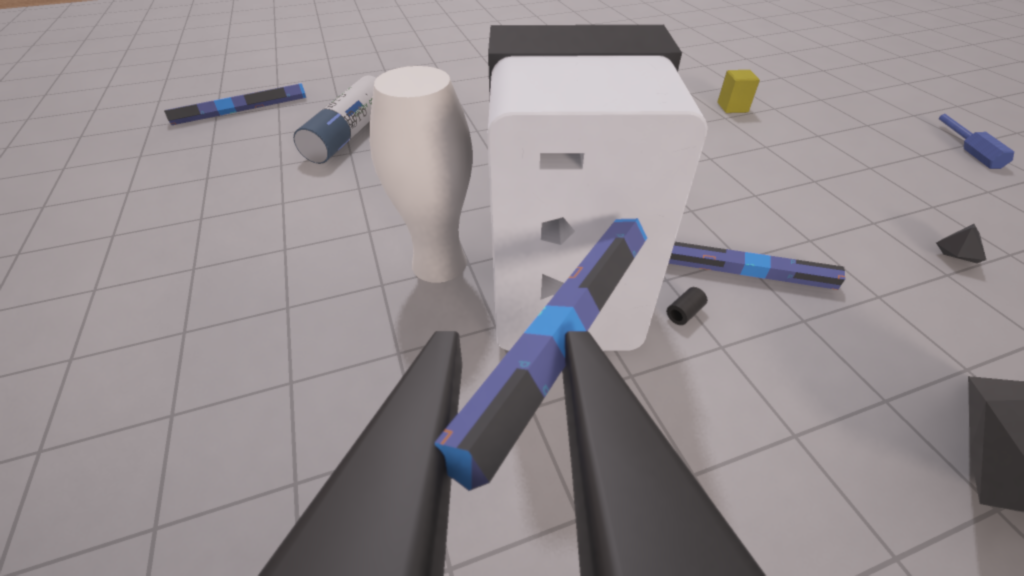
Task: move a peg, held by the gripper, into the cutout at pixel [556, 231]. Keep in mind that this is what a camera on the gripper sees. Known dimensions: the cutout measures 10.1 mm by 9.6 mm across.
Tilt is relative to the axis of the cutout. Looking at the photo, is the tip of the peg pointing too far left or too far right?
It's pointing too far right.
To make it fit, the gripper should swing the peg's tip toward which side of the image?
Left
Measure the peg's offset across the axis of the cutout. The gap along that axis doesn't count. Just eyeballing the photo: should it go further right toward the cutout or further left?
It should go further left.
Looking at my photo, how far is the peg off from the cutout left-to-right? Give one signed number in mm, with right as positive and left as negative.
+19.1 mm
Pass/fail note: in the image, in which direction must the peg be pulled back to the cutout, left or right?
Left
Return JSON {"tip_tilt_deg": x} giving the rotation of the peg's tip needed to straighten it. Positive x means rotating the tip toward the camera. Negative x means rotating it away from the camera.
{"tip_tilt_deg": 18}
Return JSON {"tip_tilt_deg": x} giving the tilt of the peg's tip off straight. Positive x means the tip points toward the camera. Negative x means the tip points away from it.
{"tip_tilt_deg": -18}
